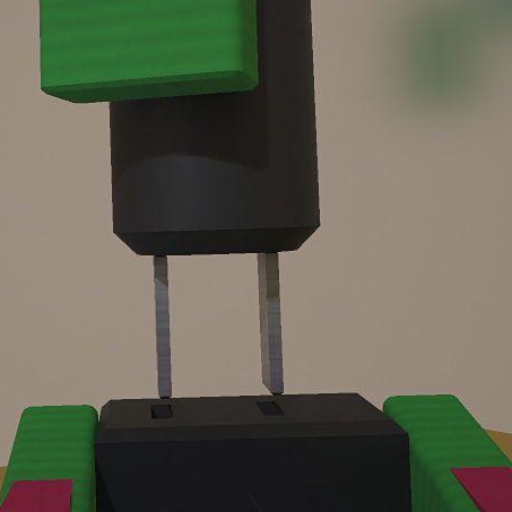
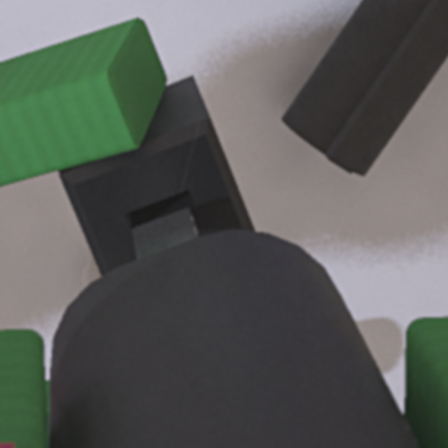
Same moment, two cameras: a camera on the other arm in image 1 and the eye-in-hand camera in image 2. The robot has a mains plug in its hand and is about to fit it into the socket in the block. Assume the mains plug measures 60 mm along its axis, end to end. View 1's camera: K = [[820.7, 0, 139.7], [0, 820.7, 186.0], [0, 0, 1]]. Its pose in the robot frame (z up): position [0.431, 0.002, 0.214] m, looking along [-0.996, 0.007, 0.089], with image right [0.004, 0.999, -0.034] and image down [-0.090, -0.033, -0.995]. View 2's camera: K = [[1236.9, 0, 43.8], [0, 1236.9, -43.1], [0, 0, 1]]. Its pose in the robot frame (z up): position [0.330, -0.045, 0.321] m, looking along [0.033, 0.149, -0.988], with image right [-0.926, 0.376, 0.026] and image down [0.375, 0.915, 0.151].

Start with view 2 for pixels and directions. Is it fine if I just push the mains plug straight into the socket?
Yes. It's lined up and straight, so slide it straight in.

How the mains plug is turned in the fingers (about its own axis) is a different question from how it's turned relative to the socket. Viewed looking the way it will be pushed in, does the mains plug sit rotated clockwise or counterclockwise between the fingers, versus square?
counterclockwise

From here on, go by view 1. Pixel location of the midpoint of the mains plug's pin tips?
(218, 392)

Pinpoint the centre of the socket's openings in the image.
(215, 409)

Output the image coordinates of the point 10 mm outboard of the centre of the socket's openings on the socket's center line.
(213, 323)

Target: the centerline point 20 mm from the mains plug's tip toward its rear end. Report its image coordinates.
(212, 221)

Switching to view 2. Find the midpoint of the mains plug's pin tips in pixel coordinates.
(184, 276)

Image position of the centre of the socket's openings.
(182, 264)

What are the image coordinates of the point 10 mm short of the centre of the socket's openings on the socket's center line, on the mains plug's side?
(192, 306)

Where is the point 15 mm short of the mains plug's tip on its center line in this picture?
(200, 344)

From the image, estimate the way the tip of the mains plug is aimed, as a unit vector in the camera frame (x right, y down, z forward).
[0.01, -0.17, 0.99]

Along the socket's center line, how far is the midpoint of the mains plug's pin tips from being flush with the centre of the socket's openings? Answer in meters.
0.002 m

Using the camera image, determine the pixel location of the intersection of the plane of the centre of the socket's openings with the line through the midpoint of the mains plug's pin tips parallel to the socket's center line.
(182, 268)

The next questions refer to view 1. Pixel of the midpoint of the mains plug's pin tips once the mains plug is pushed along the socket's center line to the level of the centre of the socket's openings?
(219, 409)

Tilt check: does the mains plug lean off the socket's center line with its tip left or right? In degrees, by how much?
0.3° right
